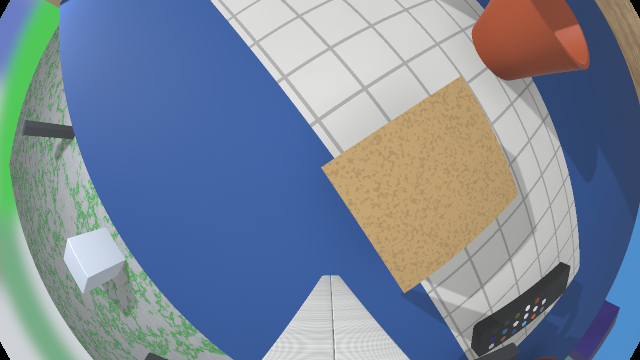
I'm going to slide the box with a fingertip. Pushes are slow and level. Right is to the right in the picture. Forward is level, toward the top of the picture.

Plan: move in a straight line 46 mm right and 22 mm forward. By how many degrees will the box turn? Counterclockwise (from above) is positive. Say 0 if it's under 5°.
16

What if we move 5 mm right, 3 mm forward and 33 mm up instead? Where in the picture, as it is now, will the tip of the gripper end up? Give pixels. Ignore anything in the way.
(344, 308)

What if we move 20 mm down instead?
(329, 263)
